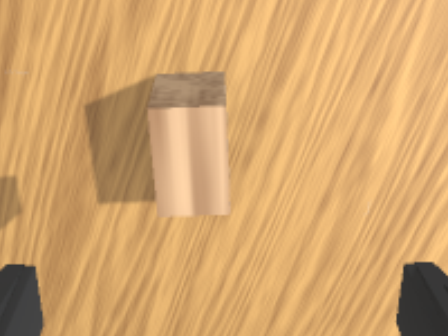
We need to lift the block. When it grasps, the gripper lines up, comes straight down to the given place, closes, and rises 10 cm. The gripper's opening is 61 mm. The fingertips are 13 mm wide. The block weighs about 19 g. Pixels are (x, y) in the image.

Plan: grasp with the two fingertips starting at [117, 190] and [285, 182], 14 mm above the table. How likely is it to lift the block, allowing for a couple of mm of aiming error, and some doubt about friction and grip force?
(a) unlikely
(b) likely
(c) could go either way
b
